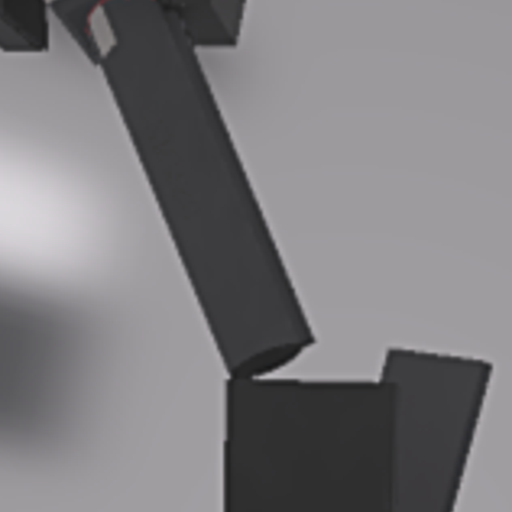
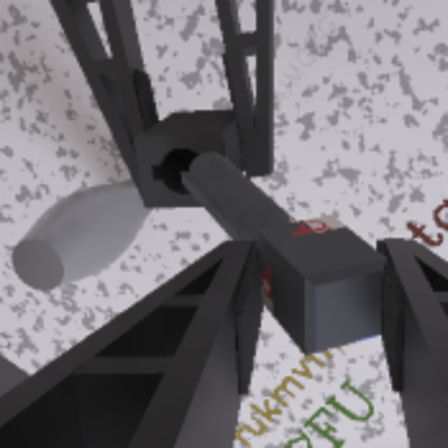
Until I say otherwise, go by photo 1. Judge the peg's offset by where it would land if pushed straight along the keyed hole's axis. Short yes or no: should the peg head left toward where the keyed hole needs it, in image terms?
No
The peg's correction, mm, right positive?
5.2 mm
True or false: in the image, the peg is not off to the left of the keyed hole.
False
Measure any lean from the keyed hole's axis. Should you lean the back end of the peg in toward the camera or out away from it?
toward
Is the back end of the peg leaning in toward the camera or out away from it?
away
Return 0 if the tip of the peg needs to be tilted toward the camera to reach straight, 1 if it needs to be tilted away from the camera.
1
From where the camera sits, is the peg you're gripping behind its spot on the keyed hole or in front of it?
Behind
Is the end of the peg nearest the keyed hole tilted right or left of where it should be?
right
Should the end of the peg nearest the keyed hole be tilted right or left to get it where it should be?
left
